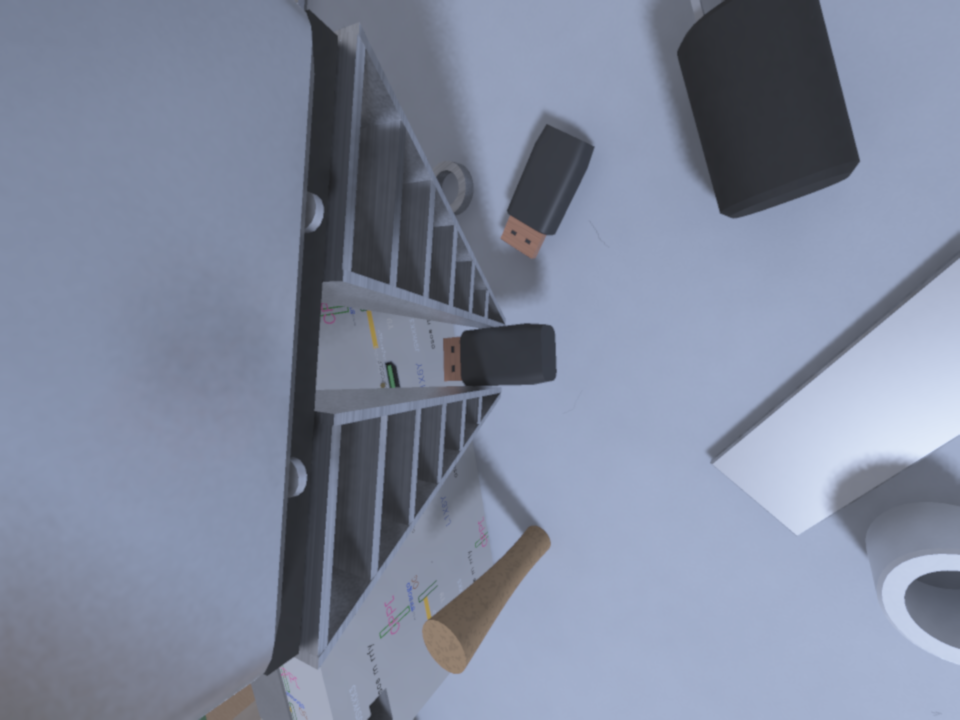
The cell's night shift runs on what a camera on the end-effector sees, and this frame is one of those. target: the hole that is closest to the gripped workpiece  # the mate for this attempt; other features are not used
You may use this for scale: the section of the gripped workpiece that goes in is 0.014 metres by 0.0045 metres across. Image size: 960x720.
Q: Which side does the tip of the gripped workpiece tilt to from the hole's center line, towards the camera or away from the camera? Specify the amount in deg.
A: towards, 0.7 deg

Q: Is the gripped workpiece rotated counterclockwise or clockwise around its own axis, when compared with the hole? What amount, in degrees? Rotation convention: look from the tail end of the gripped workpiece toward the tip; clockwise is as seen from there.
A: clockwise, 13.9 deg

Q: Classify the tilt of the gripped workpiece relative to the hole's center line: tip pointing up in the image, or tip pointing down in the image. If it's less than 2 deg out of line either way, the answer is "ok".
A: ok

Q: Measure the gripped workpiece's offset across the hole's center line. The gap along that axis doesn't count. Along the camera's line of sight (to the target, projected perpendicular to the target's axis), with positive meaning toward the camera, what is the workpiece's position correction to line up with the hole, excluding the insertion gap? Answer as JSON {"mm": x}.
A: {"mm": 5}

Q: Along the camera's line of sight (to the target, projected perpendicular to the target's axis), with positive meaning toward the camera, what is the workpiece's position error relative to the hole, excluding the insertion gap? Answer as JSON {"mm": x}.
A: {"mm": -5}
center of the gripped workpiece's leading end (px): (447, 359)
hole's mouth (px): (393, 381)
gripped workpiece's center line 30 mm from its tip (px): (526, 354)
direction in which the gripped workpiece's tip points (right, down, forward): [-0.81, 0.05, 0.59]
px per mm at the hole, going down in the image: 2.9
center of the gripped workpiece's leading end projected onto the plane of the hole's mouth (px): (404, 361)
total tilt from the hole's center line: 1.3 deg
